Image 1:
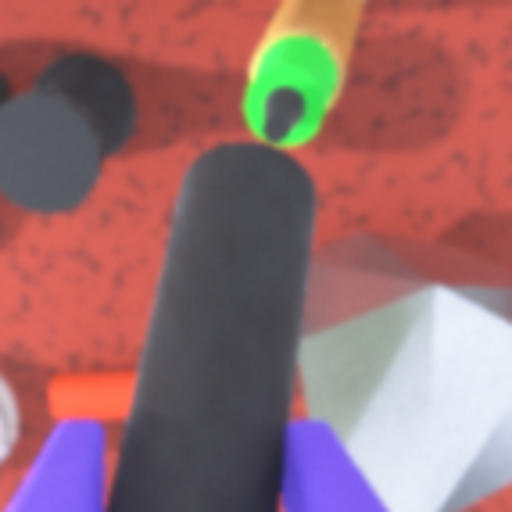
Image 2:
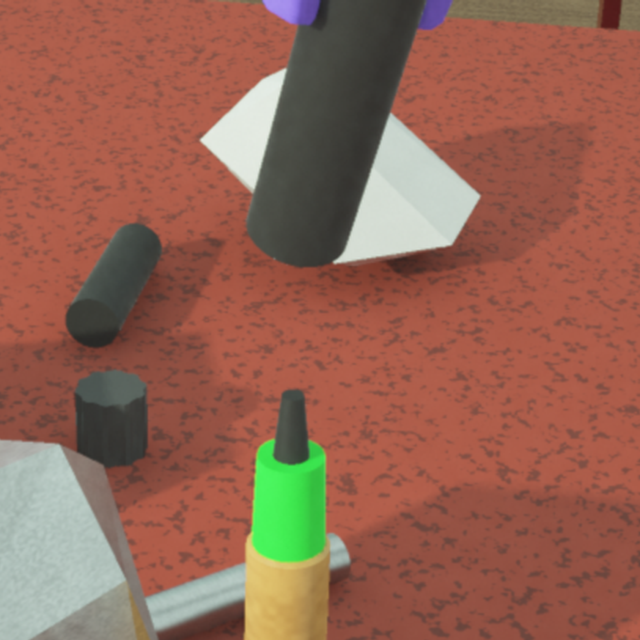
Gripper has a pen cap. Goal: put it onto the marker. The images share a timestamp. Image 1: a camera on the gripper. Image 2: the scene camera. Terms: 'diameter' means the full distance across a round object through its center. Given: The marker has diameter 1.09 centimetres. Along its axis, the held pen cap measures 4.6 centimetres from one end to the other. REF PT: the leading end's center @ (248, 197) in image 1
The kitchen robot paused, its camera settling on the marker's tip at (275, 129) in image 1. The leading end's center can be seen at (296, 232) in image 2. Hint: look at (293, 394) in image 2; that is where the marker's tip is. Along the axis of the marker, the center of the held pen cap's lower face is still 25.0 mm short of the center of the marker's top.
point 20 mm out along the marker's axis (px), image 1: (254, 184)
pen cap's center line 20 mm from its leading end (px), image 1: (223, 337)
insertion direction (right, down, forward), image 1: [0.19, -0.52, 0.83]
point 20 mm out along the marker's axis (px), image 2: (296, 267)
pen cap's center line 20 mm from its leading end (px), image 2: (330, 116)
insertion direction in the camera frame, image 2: [-0.03, 0.85, 0.52]
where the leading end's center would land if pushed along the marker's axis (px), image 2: (291, 393)
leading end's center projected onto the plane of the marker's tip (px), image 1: (276, 126)

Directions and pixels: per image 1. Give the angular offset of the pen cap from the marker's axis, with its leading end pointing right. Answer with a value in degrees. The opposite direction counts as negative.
-7

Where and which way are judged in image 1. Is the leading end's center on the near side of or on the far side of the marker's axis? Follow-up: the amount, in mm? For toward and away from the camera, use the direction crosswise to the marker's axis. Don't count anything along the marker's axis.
0.3 mm to the near side

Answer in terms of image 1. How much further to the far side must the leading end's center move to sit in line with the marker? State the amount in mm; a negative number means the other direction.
0.3

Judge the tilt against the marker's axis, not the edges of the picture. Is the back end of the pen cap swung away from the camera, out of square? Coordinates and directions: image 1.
Yes

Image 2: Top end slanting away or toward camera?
toward

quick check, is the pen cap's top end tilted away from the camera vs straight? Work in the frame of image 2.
no
